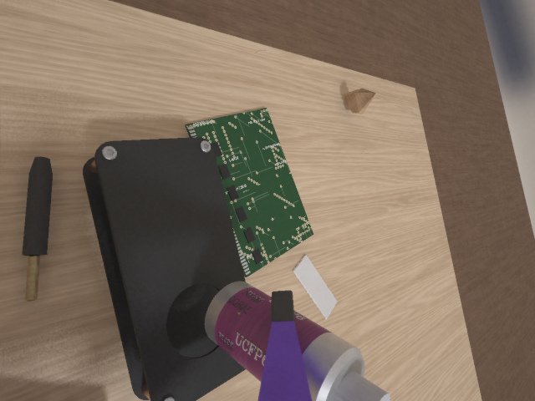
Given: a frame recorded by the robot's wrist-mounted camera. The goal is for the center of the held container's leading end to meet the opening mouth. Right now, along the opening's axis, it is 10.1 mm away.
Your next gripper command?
Swing the held container's rear end 18.8° toward the top of the picture and 14.2° toward the viewer, pivoting on its leading end. Move the held container 6.5 mm toward the bottom of the picture and 7.2 mm toward the viewer. Then guide it straight in.
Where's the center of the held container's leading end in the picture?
(228, 309)
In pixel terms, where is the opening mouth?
(200, 319)
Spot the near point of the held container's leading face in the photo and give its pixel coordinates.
(208, 307)
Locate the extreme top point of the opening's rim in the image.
(208, 284)
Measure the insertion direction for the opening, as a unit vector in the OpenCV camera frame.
[-0.63, 0.17, 0.76]
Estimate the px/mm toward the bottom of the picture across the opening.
2.3
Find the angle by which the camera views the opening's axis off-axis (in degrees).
28.9°
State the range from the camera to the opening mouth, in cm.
16.4 cm
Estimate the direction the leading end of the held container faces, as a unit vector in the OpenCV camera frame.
[-0.70, -0.22, 0.68]
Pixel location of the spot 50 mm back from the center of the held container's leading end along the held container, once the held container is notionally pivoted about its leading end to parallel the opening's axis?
(308, 320)
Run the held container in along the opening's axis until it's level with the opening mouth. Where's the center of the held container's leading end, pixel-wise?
(216, 307)
